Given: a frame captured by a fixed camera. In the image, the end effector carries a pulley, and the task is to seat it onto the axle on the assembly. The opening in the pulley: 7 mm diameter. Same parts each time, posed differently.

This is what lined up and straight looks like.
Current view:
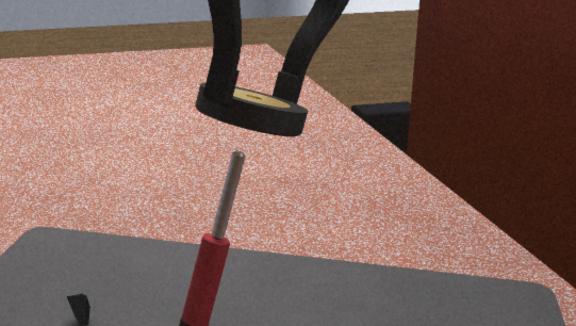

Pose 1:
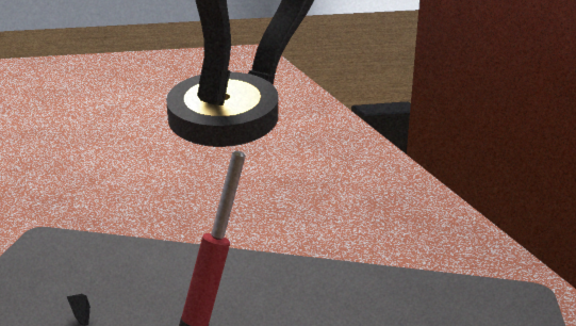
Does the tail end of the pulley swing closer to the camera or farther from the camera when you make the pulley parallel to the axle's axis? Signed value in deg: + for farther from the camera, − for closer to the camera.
22
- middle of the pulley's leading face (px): (222, 118)
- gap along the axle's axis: 12 mm

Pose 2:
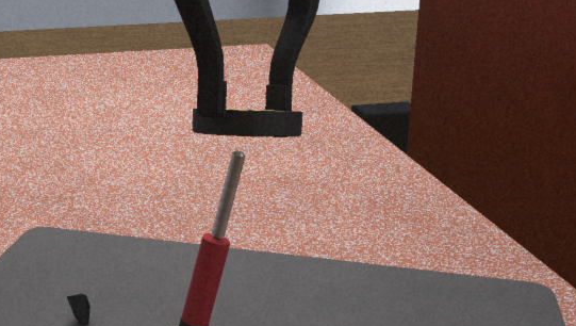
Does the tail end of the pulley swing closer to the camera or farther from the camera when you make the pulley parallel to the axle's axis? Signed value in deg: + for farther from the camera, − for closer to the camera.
-7
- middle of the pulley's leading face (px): (246, 134)
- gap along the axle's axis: 8 mm

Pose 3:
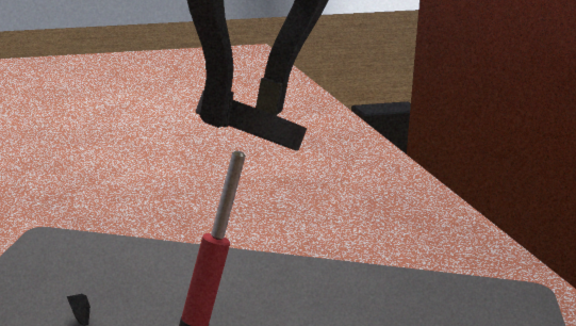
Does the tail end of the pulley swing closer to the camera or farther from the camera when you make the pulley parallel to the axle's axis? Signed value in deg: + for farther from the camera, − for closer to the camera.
-9
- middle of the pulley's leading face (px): (246, 132)
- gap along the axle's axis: 9 mm
